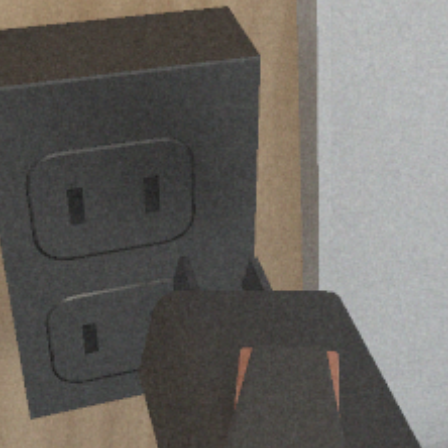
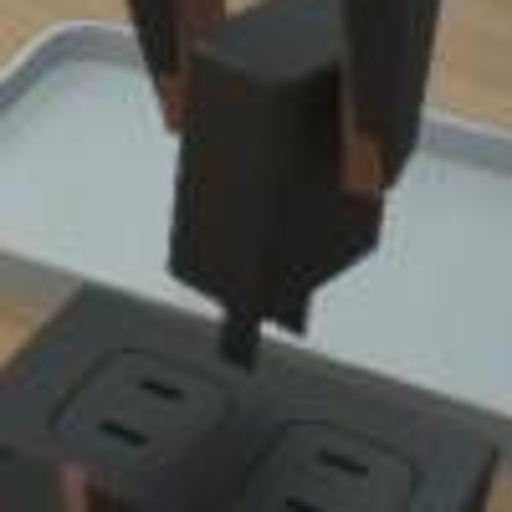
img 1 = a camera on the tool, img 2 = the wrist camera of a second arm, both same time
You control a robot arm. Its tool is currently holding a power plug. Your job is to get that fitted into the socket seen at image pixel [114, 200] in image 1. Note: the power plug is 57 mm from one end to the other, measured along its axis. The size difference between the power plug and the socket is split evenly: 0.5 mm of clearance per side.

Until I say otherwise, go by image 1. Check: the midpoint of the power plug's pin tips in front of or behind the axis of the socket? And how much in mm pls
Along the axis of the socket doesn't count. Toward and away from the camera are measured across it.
behind, 15.6 mm
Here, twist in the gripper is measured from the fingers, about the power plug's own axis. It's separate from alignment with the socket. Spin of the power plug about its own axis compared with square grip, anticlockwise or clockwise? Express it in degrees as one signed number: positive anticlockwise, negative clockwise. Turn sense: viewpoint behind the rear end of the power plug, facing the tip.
-14.2
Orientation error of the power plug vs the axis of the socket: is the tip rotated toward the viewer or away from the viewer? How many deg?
away, 0.8°
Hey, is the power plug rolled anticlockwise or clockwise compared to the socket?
clockwise
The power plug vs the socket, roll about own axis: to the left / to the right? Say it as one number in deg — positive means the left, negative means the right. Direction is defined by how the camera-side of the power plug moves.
-13.5
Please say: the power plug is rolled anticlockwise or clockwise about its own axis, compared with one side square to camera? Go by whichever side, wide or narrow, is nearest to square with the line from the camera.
clockwise
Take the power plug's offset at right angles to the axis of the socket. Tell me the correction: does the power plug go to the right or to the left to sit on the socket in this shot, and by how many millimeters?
To the left, 11.7 millimeters
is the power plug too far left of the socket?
no
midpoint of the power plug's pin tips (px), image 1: (214,269)
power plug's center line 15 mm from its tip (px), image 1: (237,327)
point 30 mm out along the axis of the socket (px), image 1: (153,320)
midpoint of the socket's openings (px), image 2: (142,411)
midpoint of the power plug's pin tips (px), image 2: (262,347)
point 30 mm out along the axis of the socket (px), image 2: (161,250)
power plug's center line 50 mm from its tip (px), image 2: (298,66)
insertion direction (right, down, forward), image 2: [-0.05, 0.86, 0.50]
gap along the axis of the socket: 8.2 mm
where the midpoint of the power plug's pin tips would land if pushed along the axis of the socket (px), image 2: (255,388)
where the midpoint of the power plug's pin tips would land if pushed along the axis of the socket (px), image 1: (202,241)
